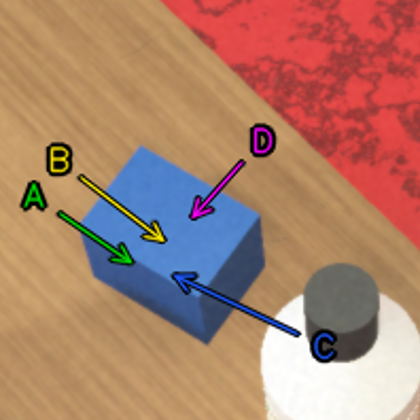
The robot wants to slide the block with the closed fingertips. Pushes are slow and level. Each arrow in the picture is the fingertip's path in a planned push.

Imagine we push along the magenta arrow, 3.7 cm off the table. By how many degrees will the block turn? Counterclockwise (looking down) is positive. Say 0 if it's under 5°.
0
